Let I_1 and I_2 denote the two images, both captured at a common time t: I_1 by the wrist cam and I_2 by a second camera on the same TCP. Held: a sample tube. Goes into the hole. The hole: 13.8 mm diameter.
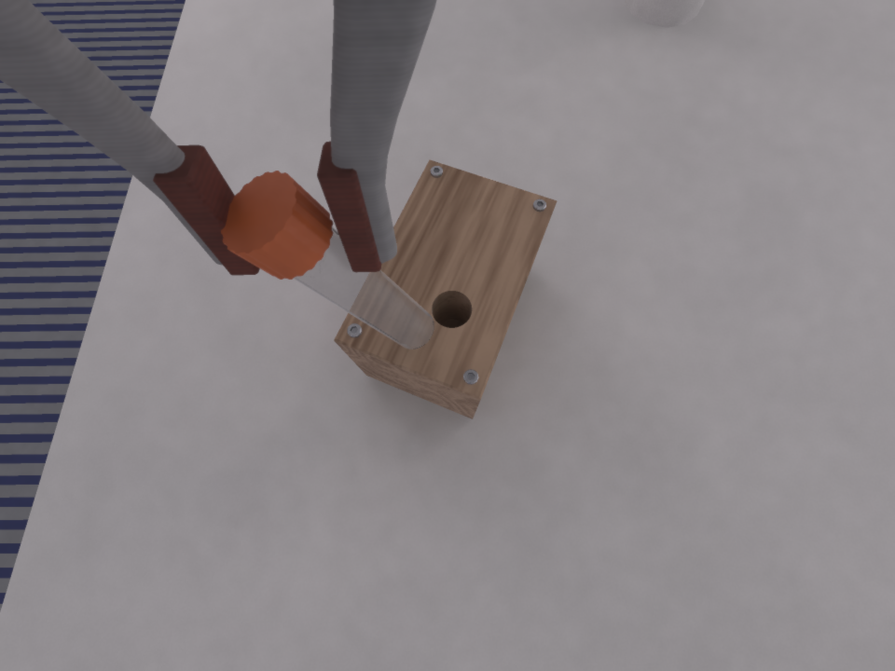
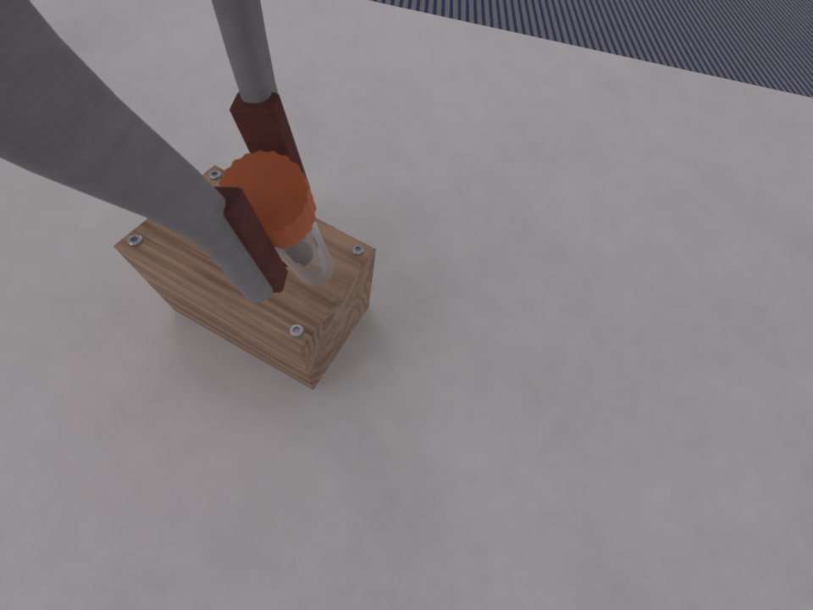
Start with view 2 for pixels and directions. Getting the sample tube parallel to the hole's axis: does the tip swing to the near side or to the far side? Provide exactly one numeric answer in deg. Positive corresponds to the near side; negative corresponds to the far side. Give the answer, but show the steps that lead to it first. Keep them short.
Tip at (315, 268)
50 mm back along its center line: (280, 216)
If it were straight, that would be at (299, 152)
The difference has a component of 52.2 px to the near side
At about 3.24 px/mm, that's 52.2 / 3.24 = 16.1 mm
Its top leans asin(16.1 / 50) = 19° that way, so its tip points to the far side
Final answer: 19

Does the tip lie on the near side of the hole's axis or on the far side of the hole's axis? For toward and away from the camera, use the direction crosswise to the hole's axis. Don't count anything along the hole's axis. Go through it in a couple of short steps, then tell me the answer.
View 2: tip at (315, 268), hole at (295, 253)
View 1: tip at (416, 329), hole at (451, 309)
Let g be the gap along the axis, d the offset away from view 2's camera, and s the offset to the right in view 2
s ≈ 6.3 mm
In view 2 it looks -6.2 mm out along the axis: 0.59 g + 0.81 d - 0.03 s = -6.2
In view 1 it looks -11.2 mm across the axis (right is positive): 0.94 d + 0.35 s = -11.2
Solving: g = 9.4 mm, d = -14.3 mm
Final answer: near side

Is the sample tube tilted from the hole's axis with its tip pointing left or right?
right
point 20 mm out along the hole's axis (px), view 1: (451, 282)
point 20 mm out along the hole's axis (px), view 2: (288, 219)
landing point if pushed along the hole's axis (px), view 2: (317, 281)
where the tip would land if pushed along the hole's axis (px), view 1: (418, 339)
